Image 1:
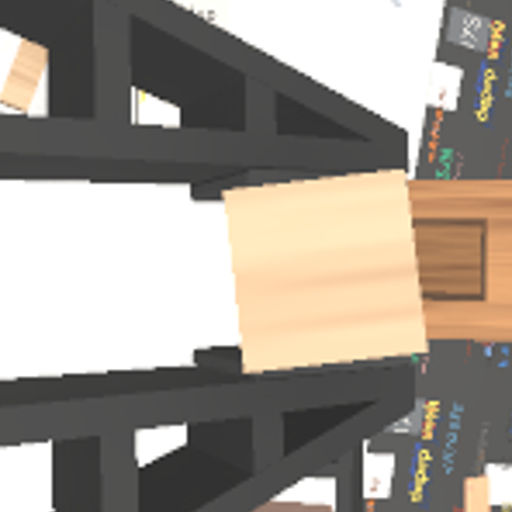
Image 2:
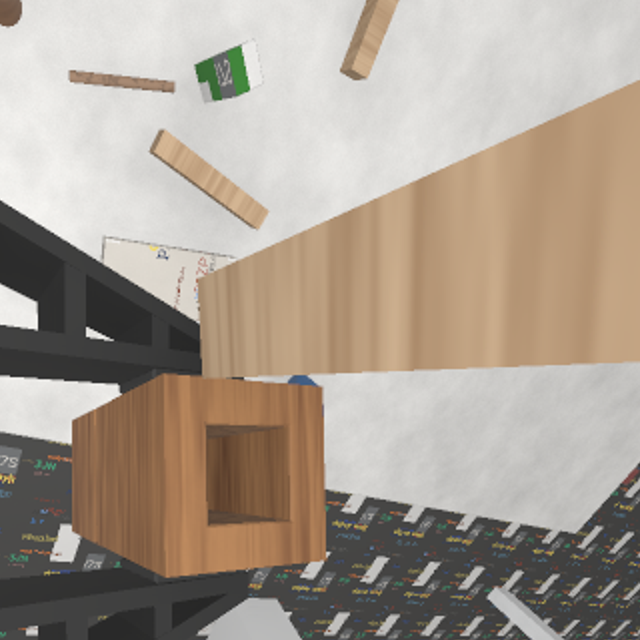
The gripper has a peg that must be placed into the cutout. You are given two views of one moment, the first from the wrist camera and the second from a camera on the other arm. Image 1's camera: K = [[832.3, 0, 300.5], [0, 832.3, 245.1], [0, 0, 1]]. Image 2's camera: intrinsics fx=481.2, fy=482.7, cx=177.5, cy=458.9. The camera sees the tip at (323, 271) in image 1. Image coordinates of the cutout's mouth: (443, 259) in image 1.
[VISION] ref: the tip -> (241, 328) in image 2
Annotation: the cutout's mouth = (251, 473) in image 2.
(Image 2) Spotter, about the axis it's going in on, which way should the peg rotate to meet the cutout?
Clockwise
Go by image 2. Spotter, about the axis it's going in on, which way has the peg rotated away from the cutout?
Counterclockwise
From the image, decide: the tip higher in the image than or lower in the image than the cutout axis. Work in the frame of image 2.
Higher
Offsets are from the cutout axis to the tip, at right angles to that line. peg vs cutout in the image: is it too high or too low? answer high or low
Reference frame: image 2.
high
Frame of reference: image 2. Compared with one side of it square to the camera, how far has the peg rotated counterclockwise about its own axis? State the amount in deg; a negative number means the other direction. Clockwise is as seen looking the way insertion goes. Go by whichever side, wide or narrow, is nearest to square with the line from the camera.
-9
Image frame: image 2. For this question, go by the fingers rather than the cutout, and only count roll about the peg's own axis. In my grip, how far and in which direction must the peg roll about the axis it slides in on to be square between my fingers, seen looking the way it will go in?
5° clockwise
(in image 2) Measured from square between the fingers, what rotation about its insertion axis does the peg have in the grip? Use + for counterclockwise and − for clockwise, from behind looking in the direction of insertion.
5°
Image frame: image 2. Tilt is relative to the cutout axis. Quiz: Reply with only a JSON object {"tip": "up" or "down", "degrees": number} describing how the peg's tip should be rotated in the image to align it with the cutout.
{"tip": "down", "degrees": 9}
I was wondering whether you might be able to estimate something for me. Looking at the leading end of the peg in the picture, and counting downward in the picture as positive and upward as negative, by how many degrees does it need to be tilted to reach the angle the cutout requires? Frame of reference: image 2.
+9°
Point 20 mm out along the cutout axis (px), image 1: (440, 258)
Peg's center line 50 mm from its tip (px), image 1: (323, 271)
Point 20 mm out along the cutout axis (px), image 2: (351, 472)
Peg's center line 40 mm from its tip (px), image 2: (556, 263)
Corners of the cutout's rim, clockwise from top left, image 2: (207, 423), (289, 426), (291, 520), (208, 525)
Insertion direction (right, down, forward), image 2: [-0.41, 0.03, 0.91]
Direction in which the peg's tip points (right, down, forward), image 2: [-0.42, -0.13, 0.90]
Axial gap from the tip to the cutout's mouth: 1.8 mm
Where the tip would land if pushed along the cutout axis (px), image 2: (234, 332)
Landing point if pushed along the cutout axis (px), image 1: (325, 271)
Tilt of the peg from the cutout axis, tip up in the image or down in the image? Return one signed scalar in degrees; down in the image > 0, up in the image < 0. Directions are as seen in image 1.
+1
